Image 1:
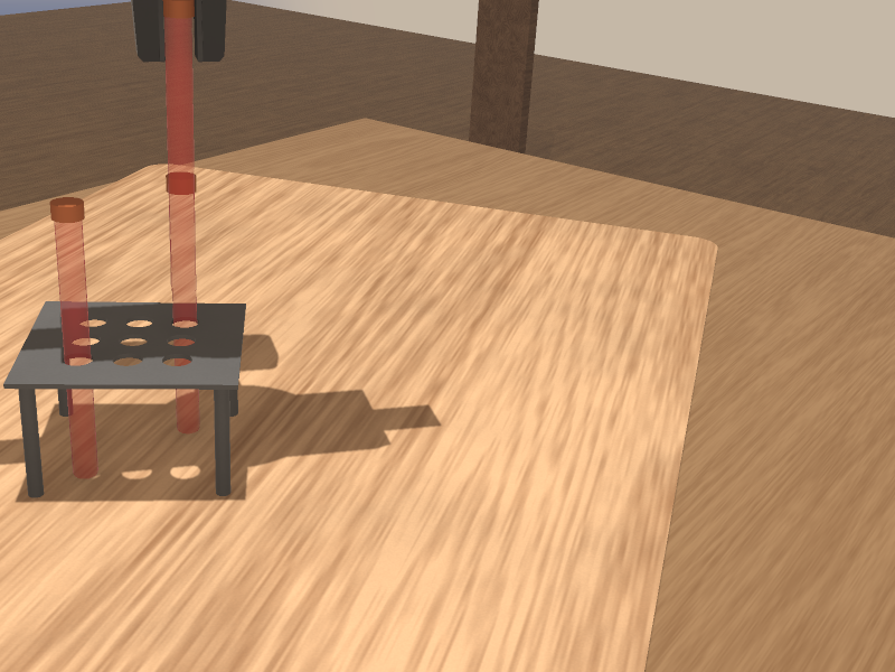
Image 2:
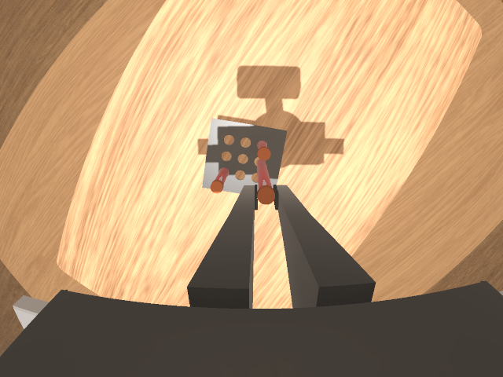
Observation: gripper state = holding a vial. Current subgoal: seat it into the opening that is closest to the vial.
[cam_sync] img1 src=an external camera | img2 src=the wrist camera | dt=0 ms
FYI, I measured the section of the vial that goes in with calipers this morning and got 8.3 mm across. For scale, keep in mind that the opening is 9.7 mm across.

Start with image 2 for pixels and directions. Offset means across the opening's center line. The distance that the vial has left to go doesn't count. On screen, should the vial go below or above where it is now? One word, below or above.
below
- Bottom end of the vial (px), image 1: (183, 291)
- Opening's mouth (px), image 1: (181, 340)
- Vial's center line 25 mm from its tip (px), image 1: (182, 220)
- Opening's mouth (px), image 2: (259, 161)
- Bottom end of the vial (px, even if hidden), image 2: (261, 163)
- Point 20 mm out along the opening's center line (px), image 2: (259, 165)
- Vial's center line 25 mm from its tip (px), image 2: (262, 169)
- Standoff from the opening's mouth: 17.2 mm
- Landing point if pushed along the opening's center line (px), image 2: (260, 159)
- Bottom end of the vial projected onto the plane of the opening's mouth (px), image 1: (185, 337)
